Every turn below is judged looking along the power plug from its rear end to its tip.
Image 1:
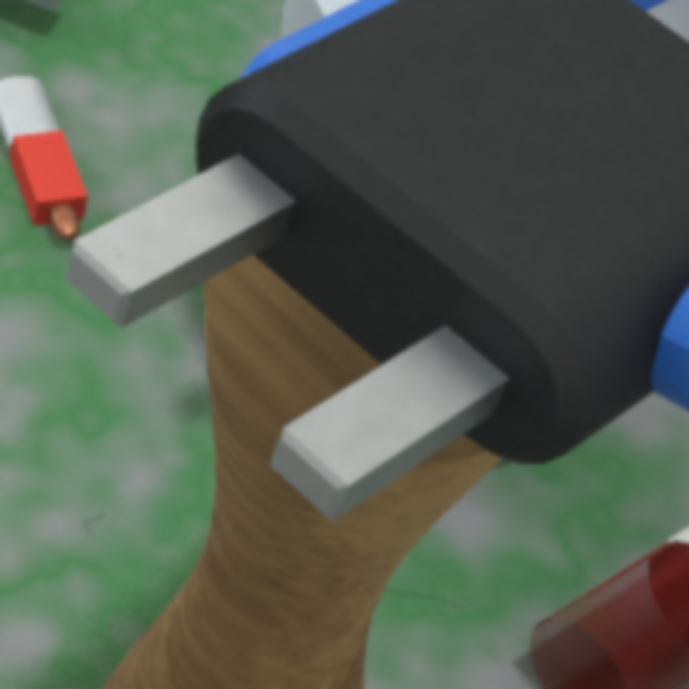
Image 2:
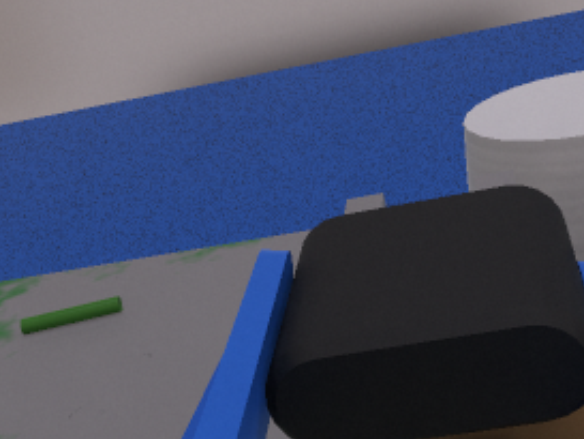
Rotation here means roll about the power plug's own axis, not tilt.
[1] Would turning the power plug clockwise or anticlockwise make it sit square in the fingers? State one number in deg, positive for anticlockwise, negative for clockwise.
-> -13
